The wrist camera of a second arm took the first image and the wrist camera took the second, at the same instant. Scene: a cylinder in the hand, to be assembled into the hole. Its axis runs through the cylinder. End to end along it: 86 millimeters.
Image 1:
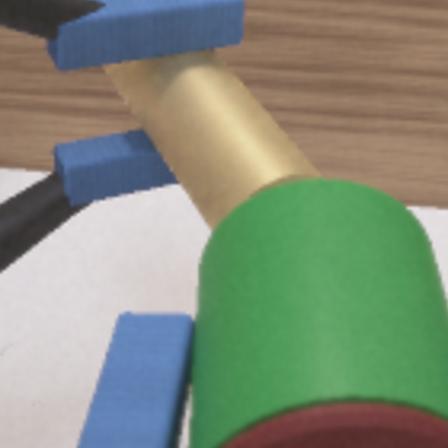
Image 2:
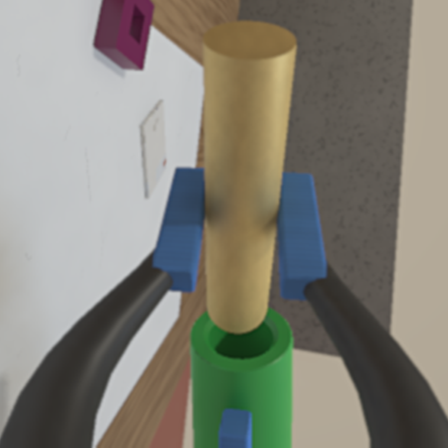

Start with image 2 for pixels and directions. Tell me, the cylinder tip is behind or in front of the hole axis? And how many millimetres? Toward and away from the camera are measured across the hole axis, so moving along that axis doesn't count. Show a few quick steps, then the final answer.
Image 2: tip at [236, 302], hole at [240, 331]
Image 1: tip at [282, 225], hole at [317, 275]
Let g be the gap along the axis, d the offset away from image 2's camera, and s the offset to the right in image 2
s ≈ -1.1 mm
In image 2 it looks 7.6 mm out along the axis: 0.81 g + 0.59 d = 7.6
In image 1 it looks -4.3 mm across the axis (right is positive): 0.98 d + 0.22 s = -4.3
Solving: g = 12.4 mm, d = -4.1 mm
Final answer: In front, 4.1 mm
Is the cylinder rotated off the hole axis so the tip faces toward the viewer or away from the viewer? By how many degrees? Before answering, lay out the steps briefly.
If it were straight, the cylinder would be seen about 57° from end-on
It's seen about 32° from end-on
Its rear end leans 57 - 32 = 25° toward the viewer, so its tip points away from the viewer
Final answer: Away, 25°
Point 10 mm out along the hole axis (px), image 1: [312, 231]
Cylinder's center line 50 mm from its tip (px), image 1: [160, 63]
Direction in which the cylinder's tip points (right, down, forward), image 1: [0.48, 0.55, -0.68]
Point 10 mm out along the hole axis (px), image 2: [240, 301]
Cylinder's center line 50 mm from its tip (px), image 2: [242, 178]
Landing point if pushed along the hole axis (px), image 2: [237, 341]
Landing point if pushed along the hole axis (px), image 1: [285, 279]
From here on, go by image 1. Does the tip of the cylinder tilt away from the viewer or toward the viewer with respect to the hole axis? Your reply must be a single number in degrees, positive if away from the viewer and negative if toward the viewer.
8
